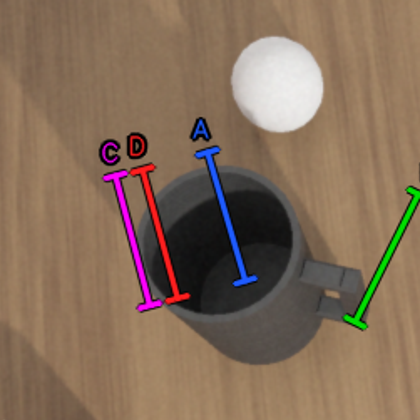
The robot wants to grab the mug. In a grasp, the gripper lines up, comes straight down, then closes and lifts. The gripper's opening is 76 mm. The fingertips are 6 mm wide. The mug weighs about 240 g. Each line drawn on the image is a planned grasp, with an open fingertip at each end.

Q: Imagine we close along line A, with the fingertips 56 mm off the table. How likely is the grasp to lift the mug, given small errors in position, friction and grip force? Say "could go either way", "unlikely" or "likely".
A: likely
